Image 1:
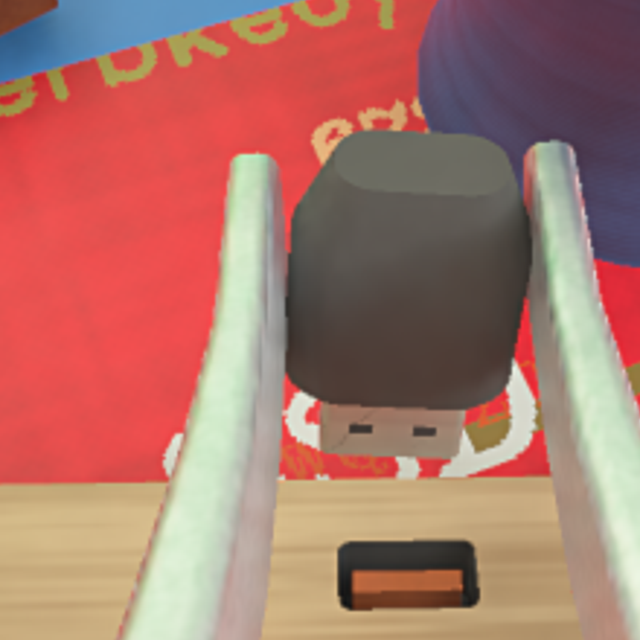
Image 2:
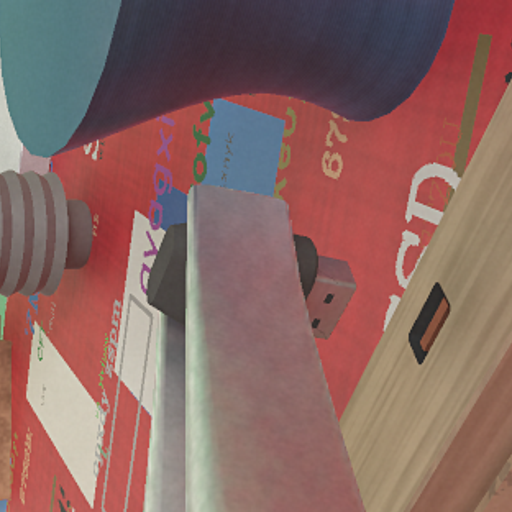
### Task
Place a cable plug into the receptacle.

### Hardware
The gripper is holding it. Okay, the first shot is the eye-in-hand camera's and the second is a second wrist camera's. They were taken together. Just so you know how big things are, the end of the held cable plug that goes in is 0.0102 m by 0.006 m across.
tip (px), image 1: (388, 426)
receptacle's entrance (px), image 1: (408, 574)
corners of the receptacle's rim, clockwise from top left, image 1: (337, 541), (474, 539), (481, 607), (338, 610)
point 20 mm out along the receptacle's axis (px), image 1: (419, 390)
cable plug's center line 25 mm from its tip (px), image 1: (421, 170)
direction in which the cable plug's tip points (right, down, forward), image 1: [-0.11, 0.77, 0.63]
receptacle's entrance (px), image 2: (428, 323)
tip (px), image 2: (337, 300)
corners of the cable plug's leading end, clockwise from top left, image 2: (347, 258), (358, 286), (327, 342), (318, 313)
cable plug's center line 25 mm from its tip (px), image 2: (165, 265)
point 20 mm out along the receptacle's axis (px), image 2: (292, 300)
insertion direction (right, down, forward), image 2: [0.94, 0.19, 0.27]
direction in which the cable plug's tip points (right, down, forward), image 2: [0.92, 0.21, 0.32]
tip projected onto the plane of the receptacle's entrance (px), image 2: (415, 314)
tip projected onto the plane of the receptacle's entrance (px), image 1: (383, 532)
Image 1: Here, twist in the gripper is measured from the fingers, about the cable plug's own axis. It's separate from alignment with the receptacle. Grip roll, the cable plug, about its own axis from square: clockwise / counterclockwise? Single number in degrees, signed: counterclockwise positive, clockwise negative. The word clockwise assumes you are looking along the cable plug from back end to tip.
-0.6
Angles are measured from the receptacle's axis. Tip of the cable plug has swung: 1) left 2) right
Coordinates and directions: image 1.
1
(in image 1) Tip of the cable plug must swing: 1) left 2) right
2
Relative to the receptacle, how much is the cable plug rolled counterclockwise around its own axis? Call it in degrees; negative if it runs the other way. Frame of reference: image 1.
-1.6
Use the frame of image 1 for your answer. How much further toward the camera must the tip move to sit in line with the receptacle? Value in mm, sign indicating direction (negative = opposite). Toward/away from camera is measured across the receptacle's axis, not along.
3.8
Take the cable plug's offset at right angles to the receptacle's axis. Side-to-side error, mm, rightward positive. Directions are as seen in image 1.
-2.0 mm
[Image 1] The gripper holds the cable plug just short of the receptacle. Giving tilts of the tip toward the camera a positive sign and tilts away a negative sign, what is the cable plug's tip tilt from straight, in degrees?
-1.5°
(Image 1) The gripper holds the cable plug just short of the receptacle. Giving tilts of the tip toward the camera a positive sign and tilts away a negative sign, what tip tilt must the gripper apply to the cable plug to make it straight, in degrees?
+1.5°
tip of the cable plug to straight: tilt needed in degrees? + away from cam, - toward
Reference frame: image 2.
-3.2°
